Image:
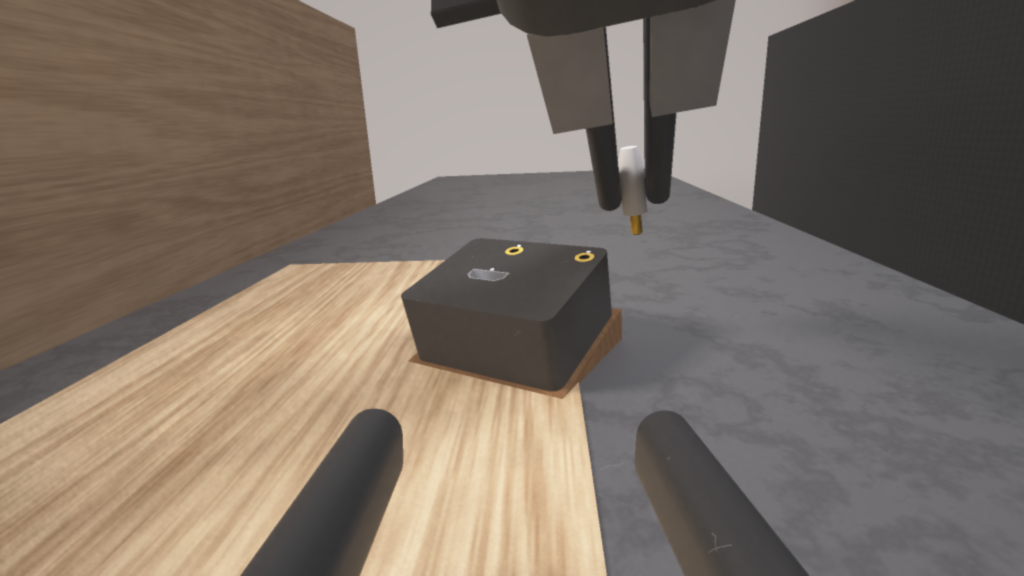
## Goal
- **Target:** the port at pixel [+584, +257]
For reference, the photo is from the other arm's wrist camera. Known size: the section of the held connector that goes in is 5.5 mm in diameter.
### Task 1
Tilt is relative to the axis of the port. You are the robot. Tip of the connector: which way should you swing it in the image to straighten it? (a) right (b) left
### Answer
b

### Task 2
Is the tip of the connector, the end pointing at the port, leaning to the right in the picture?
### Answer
Yes

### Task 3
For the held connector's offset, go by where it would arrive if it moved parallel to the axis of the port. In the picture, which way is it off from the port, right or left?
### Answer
right

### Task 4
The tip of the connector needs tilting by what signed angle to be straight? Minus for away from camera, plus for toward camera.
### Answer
-6.5°

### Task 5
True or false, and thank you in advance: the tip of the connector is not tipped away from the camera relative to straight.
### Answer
True

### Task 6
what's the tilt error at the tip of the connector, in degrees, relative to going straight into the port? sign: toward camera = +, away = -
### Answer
+6.5°
